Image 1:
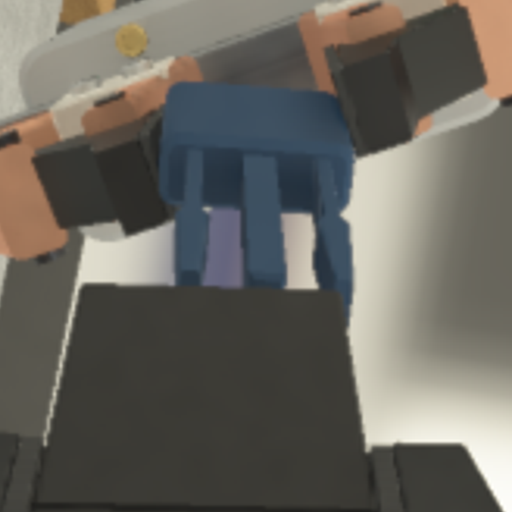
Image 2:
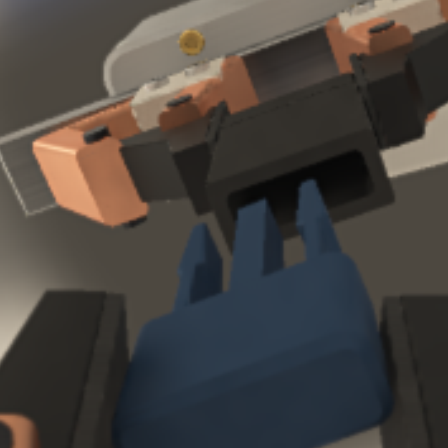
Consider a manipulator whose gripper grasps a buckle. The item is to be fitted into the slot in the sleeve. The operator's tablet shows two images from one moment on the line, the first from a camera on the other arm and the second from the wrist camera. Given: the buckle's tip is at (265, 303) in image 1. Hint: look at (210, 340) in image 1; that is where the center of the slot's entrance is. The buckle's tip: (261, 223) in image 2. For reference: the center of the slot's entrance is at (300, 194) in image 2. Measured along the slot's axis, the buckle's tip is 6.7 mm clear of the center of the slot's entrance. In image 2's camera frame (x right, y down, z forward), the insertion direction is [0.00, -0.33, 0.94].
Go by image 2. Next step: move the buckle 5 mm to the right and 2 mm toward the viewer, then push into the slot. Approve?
Not yet. Turn the buckle 2 degrees clockwise, as seen from its tail end. Then make that move, and slide it straight in.
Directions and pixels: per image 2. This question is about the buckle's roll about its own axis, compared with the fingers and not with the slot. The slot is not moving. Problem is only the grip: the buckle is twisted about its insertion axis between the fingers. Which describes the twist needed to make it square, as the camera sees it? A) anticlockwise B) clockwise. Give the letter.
B
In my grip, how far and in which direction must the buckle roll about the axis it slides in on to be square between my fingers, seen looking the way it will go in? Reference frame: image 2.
24° clockwise
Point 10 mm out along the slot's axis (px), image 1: (211, 284)
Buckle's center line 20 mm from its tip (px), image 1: (259, 209)
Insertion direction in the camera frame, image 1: [0.03, 0.52, -0.85]
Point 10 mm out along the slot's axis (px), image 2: (300, 220)
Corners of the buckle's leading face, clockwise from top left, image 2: (191, 226), (313, 178), (331, 220), (210, 267)
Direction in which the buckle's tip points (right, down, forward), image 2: [-0.01, -0.33, 0.94]
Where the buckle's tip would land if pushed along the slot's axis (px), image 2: (262, 206)
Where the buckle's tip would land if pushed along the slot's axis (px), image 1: (267, 341)
